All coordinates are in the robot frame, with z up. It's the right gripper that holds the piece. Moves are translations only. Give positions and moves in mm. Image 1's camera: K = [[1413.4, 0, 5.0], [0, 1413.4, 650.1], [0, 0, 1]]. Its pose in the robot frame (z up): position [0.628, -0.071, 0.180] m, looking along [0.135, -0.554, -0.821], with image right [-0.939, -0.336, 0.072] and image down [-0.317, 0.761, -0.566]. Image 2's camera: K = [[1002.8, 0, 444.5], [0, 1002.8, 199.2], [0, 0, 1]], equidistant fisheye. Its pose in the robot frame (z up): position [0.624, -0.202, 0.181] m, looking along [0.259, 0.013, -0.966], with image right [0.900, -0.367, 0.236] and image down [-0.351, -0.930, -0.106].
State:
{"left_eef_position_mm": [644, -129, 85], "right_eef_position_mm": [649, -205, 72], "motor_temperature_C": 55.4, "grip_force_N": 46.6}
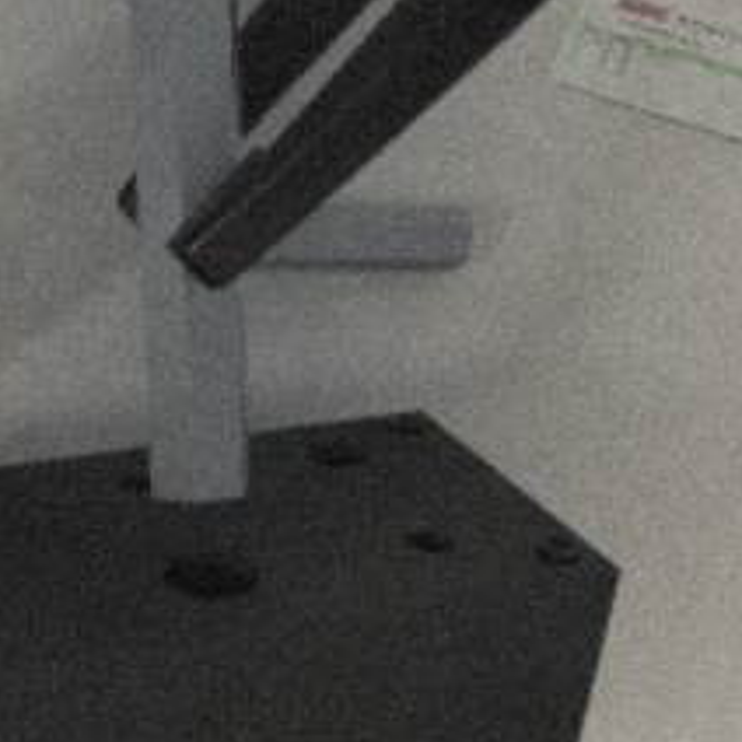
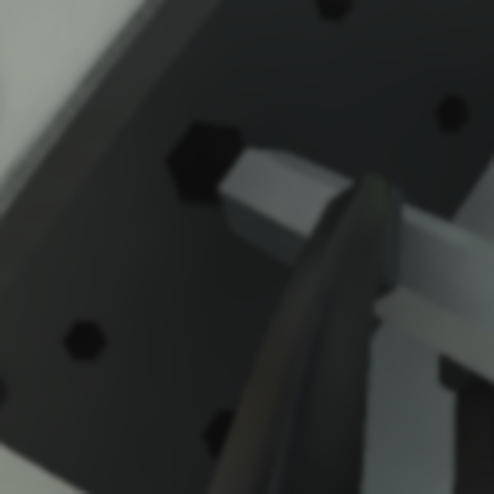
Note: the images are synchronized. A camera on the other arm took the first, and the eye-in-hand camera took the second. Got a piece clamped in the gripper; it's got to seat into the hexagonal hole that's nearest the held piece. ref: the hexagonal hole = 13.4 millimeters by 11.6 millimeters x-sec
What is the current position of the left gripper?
[644, -129, 85]
